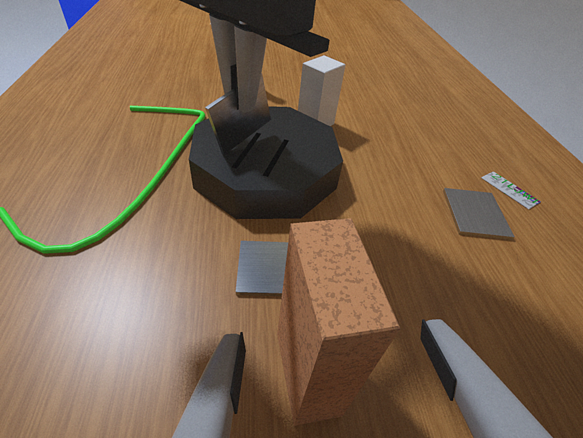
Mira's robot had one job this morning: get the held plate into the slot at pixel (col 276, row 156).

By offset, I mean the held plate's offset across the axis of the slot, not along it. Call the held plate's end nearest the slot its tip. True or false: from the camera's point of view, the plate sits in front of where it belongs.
False
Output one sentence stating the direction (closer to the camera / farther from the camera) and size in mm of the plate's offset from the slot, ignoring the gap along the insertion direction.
The plate is 16.4 mm farther from the camera.
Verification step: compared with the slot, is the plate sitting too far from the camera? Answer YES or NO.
YES
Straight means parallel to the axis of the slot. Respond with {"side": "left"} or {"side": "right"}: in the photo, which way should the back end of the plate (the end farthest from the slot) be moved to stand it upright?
{"side": "right"}
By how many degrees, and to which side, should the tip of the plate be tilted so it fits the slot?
12° to the left
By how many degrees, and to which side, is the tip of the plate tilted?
12° to the right
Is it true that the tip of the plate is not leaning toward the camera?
Yes
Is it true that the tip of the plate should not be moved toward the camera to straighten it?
No
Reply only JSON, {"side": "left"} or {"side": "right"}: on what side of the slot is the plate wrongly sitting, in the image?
{"side": "left"}
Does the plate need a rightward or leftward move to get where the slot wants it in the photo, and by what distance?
Rightward, 21.9 mm
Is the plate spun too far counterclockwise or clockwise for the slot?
Clockwise
